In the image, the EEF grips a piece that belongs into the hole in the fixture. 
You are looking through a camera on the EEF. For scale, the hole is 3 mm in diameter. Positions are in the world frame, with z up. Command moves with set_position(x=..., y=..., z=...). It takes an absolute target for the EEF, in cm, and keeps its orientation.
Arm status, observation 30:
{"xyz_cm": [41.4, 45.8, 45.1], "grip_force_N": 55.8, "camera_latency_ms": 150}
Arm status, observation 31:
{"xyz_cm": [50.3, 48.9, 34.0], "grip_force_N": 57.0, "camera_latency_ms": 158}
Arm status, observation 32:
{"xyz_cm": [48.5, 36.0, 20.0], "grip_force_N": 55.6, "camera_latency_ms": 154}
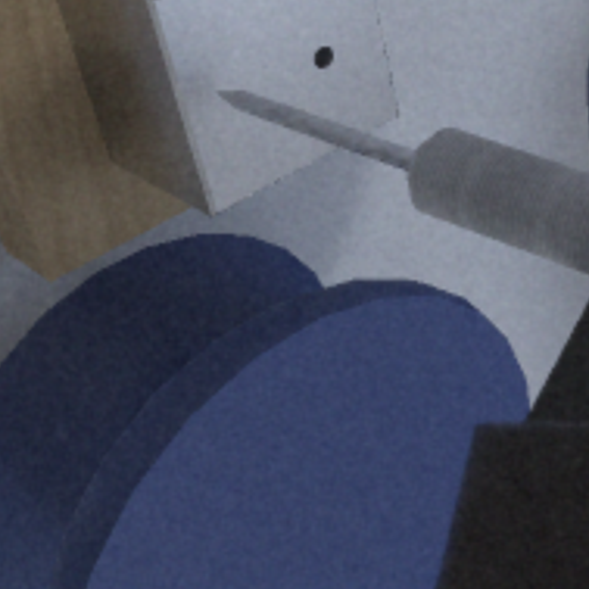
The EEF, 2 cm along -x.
set_position(x=46.5, y=36.0, z=20.0)
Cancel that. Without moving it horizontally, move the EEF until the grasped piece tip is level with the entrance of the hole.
set_position(x=48.5, y=36.0, z=19.9)
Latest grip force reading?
55.6 N
